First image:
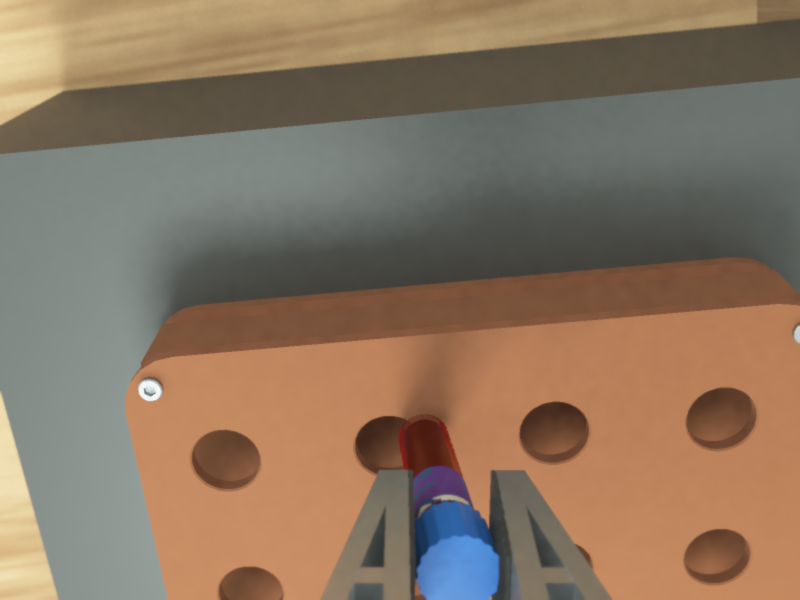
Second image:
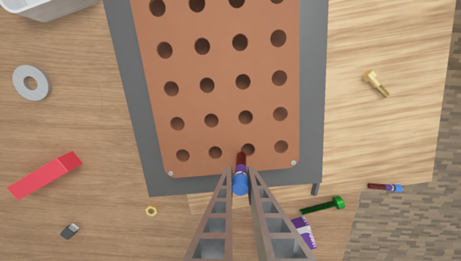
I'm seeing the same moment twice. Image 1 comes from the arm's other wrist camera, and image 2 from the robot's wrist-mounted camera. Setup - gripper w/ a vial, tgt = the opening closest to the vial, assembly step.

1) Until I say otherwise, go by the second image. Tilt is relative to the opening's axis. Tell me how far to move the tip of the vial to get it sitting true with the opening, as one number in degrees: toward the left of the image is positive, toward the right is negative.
6°

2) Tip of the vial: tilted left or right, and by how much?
Right by 6°

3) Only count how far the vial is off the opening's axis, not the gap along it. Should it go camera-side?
Yes.

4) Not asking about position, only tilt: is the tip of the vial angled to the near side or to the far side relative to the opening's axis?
Near side

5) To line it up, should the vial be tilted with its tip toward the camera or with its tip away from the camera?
Tilt it 6° with its tip away from the camera.

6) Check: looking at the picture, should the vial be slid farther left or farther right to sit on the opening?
Farther right
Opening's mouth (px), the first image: (389, 447)
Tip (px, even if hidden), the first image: (423, 436)
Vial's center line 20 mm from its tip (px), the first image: (435, 485)
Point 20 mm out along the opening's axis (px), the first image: (388, 511)
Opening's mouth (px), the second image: (248, 149)
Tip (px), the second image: (241, 154)
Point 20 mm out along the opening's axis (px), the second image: (250, 158)
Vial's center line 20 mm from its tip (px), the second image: (240, 167)
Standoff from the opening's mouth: 2.3 mm
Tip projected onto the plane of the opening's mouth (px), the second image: (241, 153)
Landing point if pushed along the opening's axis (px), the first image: (422, 429)

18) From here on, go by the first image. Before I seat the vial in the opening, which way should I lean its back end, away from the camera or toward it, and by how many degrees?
Away from the camera, by 7 degrees.

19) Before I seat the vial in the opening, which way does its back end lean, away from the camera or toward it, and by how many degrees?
Toward the camera, by 7 degrees.
